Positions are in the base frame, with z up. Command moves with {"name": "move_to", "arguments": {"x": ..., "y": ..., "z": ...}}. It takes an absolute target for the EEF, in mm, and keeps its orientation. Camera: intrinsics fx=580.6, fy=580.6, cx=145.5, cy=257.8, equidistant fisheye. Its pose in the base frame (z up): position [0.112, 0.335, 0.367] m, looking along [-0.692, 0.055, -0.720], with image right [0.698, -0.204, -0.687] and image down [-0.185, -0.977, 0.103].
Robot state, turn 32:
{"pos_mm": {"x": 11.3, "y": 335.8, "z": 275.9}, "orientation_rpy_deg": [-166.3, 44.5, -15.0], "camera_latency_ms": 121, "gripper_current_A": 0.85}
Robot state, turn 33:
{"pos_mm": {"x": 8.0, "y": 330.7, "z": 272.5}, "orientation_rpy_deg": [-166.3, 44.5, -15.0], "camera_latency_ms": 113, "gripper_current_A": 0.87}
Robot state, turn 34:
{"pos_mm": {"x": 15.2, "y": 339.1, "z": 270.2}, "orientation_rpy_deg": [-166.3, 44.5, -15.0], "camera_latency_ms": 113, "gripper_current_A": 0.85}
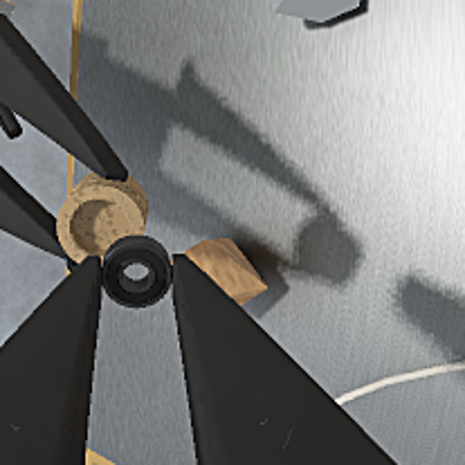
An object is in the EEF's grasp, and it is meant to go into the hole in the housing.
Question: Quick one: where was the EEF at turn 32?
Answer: {"x": 11.3, "y": 335.8, "z": 275.9}
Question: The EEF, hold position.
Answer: {"name": "move_to", "arguments": {"x": 15.2, "y": 339.1, "z": 270.2}}
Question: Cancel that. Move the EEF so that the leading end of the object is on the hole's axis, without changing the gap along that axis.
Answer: {"name": "move_to", "arguments": {"x": 6.1, "y": 342.0, "z": 278.3}}
